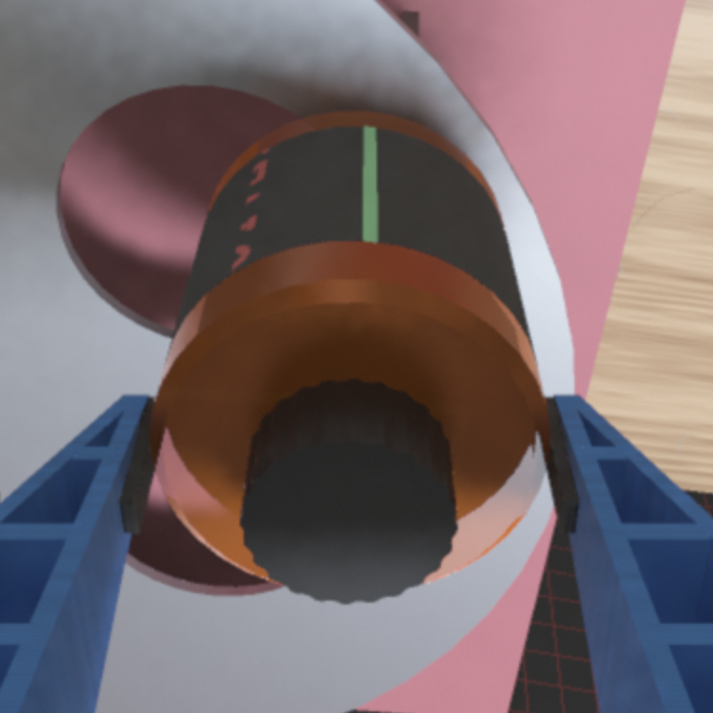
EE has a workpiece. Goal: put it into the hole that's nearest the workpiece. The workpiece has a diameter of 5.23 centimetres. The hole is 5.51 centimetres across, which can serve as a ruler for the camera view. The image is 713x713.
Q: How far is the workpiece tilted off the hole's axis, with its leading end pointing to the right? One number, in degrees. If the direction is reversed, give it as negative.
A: -2
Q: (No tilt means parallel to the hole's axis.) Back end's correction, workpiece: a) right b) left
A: b
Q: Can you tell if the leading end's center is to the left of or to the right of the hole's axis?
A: Right
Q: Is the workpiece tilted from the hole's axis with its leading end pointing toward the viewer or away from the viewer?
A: Away
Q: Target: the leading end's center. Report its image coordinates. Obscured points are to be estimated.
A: (354, 246)
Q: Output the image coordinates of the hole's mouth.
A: (210, 226)
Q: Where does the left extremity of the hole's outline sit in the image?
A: (56, 195)
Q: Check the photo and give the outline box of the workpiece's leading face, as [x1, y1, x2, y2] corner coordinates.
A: [217, 117, 492, 359]
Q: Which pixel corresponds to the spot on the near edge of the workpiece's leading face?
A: (384, 120)
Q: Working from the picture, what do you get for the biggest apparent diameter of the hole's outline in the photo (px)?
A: 313 px
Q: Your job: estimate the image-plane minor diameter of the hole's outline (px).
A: 256 px
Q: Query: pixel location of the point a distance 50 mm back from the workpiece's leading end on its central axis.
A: (350, 424)
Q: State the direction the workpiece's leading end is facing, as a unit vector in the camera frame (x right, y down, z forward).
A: [0.00, -0.50, 0.87]
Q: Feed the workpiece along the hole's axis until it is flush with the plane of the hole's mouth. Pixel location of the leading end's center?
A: (355, 235)
